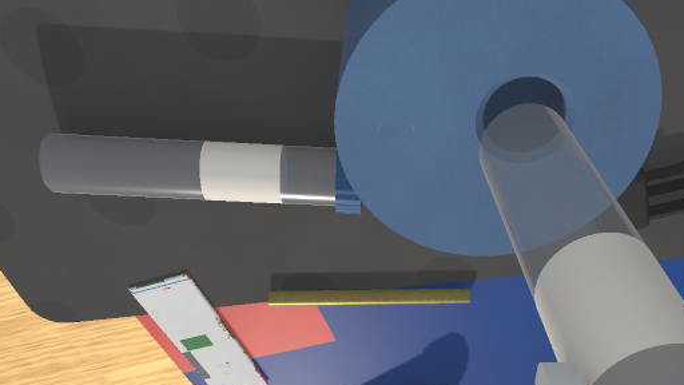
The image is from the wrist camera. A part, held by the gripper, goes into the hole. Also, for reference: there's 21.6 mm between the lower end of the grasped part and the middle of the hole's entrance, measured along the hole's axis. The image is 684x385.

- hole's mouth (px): (525, 120)
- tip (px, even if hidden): (522, 146)
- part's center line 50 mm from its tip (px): (589, 275)
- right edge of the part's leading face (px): (562, 132)
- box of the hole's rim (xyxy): [483, 80, 567, 156]
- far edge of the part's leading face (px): (530, 180)
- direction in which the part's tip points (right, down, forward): [-0.09, -0.64, 0.76]
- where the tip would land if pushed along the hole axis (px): (512, 96)
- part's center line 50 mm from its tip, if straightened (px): (555, 307)

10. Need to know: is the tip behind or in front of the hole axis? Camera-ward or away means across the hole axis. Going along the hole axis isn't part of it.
in front

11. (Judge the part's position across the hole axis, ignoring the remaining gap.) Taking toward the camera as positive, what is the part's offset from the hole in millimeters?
7.2 mm

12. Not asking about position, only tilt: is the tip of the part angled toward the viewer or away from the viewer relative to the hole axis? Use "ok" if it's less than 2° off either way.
away

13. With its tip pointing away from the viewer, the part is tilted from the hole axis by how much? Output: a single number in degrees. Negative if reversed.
6
